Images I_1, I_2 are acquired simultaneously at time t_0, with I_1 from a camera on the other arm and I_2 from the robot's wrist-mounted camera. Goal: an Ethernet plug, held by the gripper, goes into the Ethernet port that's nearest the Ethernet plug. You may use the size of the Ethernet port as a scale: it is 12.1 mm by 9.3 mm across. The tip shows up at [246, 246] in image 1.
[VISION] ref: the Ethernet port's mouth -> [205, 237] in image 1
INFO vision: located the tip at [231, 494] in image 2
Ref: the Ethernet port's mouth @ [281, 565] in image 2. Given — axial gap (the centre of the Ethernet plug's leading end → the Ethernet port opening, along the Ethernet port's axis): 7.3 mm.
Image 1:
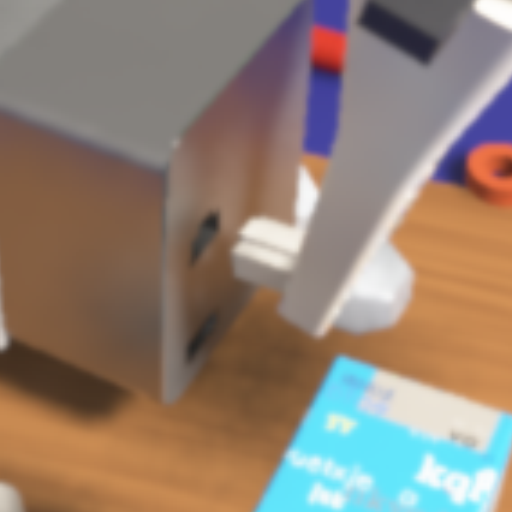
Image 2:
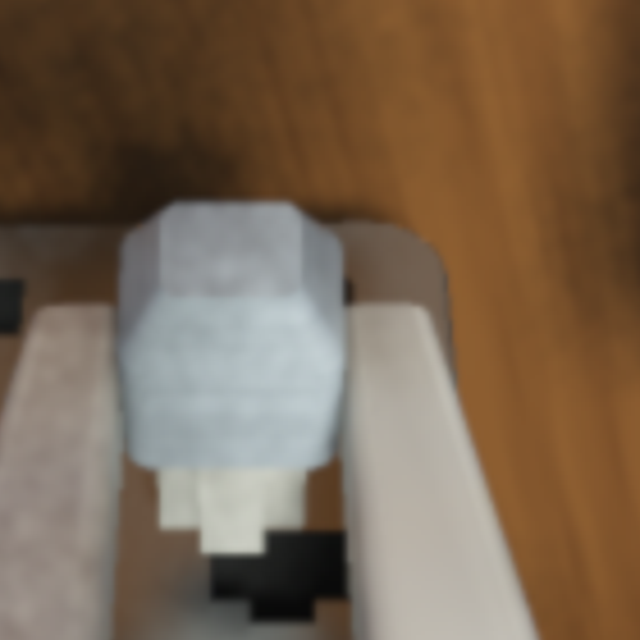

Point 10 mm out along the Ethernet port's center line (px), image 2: [281, 497]
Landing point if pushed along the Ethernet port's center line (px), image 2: [233, 544]
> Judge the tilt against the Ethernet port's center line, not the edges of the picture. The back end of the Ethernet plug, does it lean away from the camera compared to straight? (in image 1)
No
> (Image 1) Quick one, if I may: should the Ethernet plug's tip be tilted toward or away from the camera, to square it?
Toward
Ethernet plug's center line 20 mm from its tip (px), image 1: [335, 276]
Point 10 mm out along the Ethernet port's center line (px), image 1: [249, 255]
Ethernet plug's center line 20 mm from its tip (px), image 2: [231, 361]
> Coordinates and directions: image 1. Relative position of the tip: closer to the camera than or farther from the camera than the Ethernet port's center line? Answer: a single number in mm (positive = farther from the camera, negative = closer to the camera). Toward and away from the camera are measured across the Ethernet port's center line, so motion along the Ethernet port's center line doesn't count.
+4.4
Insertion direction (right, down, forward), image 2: [0.02, 0.66, 0.75]
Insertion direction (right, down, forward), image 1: [-0.88, -0.37, 0.30]
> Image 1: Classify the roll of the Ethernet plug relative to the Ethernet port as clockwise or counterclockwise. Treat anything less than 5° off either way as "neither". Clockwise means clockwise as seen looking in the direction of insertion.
neither
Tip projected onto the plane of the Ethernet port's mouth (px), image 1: [214, 233]
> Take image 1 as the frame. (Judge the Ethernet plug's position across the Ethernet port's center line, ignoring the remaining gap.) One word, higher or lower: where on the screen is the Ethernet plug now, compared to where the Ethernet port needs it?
higher
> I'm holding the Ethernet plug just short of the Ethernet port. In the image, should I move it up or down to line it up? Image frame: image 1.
down
